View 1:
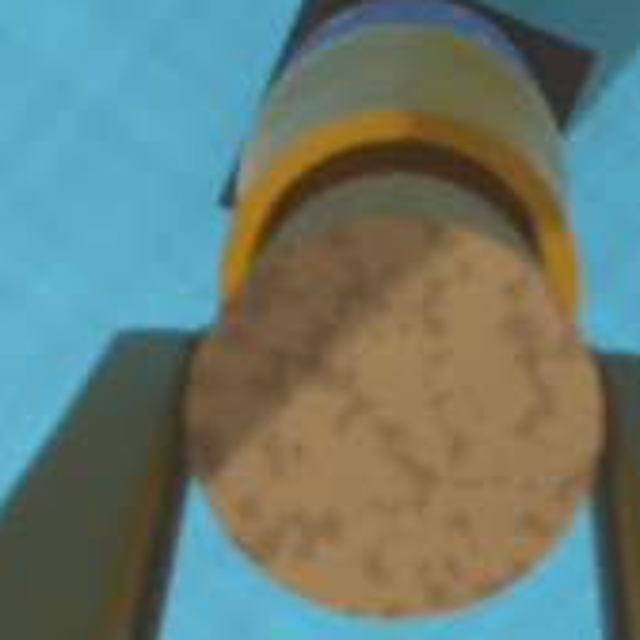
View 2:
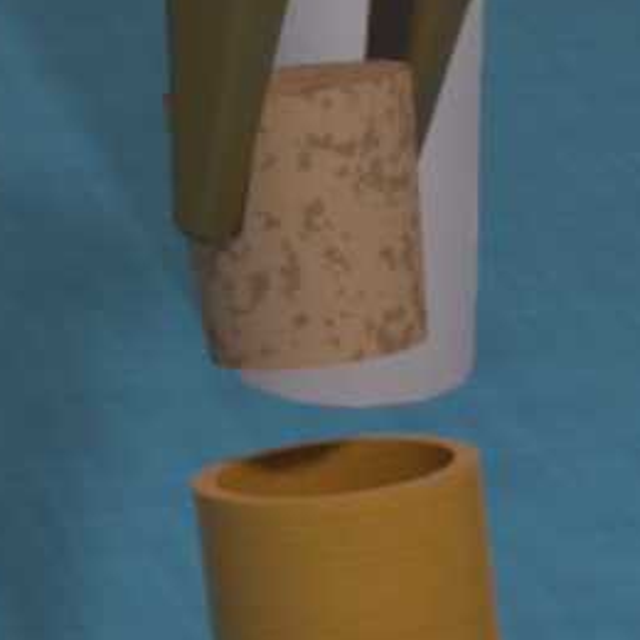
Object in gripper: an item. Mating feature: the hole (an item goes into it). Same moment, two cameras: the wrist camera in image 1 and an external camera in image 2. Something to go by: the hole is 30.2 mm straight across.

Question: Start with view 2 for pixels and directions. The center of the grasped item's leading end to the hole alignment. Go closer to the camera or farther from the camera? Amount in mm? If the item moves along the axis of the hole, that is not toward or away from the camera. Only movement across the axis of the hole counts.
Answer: closer, 0.1 mm
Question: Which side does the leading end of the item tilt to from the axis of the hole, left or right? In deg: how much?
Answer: 0°
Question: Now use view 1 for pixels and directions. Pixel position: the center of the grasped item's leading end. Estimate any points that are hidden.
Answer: (396, 322)
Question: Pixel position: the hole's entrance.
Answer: (398, 288)
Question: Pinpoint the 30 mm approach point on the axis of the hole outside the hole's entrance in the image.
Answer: (394, 362)
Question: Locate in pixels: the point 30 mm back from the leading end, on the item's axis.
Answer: (394, 408)
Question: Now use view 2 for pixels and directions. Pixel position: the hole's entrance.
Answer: (334, 467)
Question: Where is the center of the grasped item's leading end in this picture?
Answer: (318, 346)
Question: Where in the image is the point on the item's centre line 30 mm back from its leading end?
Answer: (289, 109)
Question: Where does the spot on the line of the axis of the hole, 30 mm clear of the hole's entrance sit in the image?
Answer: (305, 232)
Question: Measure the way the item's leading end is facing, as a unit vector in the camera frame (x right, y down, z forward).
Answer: [0.13, 0.99, 0.07]
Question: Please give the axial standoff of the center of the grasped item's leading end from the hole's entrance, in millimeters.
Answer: 15.5 mm
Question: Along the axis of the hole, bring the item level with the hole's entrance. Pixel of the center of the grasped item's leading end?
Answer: (333, 467)
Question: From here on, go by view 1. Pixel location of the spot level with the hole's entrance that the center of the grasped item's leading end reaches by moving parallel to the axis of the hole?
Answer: (398, 287)
